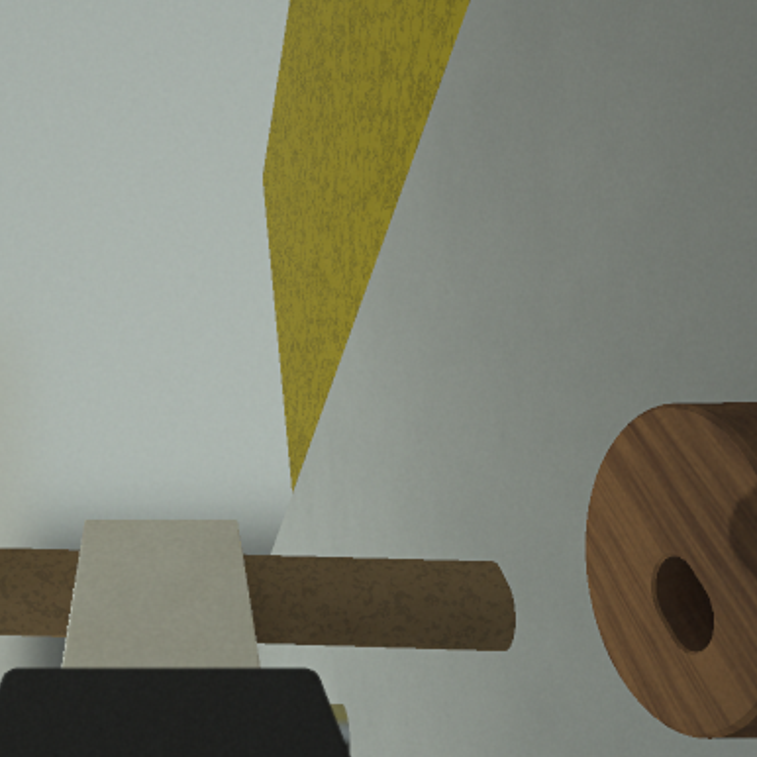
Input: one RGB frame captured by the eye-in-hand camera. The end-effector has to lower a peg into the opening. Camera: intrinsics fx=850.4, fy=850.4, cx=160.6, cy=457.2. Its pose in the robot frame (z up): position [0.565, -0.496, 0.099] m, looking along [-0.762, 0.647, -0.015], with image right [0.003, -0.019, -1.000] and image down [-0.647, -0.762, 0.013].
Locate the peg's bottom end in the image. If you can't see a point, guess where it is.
(498, 605)

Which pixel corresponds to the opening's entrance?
(680, 603)

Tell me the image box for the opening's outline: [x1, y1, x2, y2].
[653, 556, 711, 651]

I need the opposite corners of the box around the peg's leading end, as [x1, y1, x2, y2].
[482, 562, 515, 651]

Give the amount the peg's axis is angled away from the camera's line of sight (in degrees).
71.0

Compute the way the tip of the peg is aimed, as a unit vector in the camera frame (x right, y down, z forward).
[1.00, 0.02, -0.05]

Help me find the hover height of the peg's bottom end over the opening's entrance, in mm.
25.5

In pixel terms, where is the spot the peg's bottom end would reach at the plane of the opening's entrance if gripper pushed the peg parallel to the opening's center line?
(680, 602)

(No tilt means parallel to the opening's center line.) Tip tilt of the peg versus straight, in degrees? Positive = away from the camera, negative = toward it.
-3.0°

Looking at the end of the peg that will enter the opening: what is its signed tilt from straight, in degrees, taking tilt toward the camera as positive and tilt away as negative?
3.0°

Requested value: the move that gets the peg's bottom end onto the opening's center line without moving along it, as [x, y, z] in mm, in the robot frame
[0.0, -0.1, 0.0]

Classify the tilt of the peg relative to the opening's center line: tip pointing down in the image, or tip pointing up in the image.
down

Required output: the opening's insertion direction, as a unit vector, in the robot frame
[0.00, 0.00, -1.00]

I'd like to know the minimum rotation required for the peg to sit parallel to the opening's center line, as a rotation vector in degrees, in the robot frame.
[4, 1, 0]

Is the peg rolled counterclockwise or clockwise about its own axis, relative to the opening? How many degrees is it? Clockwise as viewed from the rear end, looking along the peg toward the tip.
12.0 degrees counterclockwise

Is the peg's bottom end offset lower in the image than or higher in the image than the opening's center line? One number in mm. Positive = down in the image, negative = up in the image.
-0.1

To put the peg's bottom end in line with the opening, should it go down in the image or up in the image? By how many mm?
0.1 mm down

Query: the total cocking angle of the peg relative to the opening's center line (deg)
4.0
